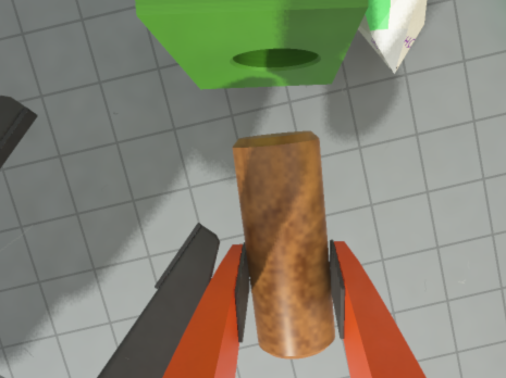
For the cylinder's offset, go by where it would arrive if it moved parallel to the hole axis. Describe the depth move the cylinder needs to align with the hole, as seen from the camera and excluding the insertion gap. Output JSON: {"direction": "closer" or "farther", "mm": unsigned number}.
{"direction": "farther", "mm": 12.8}
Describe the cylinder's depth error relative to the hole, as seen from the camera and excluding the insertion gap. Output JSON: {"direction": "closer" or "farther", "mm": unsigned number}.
{"direction": "closer", "mm": 12.8}
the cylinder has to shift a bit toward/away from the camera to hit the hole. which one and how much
away, 12.8 mm
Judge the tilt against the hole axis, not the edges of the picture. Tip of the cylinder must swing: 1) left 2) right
2
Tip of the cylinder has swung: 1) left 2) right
1
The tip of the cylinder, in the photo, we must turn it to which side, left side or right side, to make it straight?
right
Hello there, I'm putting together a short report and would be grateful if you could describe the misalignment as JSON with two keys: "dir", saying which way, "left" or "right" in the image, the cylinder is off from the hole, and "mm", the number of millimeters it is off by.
{"dir": "left", "mm": 1.2}
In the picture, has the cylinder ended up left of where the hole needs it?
Yes
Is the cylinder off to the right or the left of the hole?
It's off to the left.
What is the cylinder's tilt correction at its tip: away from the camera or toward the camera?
The tip needs 8° away from the camera.
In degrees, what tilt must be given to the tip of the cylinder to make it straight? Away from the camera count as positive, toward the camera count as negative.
+8°
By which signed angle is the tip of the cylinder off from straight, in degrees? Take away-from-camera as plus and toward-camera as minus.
-8°
